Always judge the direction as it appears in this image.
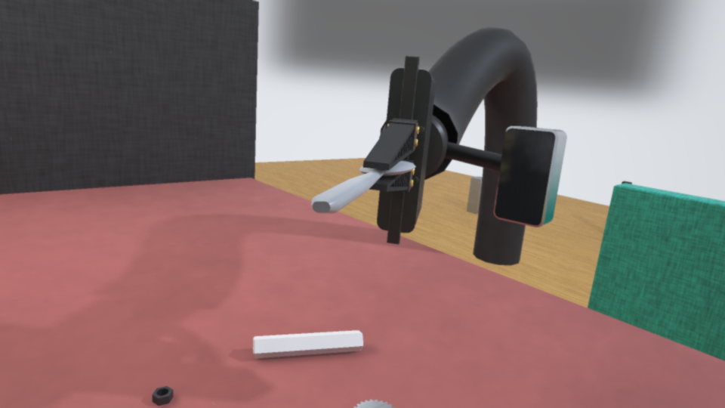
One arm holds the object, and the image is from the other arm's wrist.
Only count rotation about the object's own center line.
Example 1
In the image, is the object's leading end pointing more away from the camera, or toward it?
Toward
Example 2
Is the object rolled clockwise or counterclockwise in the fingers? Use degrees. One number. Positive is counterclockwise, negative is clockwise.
7
